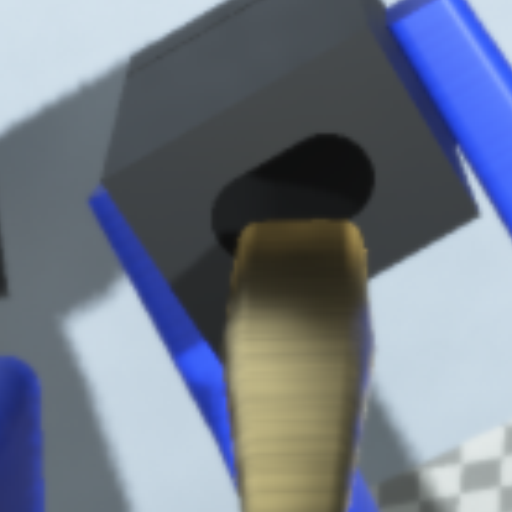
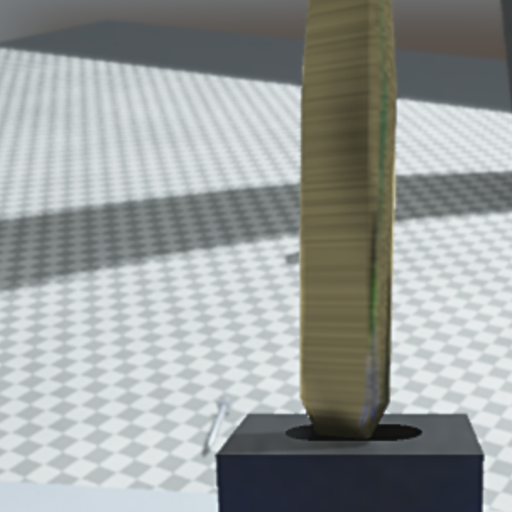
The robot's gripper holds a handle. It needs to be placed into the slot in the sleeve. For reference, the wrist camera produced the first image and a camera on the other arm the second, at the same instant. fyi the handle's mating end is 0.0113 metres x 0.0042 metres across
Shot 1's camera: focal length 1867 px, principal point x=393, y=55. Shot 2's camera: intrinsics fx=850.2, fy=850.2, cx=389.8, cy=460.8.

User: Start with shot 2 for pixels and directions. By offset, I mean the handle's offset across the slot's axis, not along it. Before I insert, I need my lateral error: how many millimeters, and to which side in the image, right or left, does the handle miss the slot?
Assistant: 1.2 mm, left
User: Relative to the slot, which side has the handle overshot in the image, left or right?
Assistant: Left
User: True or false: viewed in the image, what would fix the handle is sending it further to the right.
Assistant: True
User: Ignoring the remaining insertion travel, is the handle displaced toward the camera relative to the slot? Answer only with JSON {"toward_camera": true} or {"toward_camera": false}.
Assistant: {"toward_camera": true}
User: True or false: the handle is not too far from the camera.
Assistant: True
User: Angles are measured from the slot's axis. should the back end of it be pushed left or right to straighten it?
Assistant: left
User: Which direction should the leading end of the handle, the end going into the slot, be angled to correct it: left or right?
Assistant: right
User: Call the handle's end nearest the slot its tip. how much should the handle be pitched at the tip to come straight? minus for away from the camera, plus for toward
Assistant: -6°
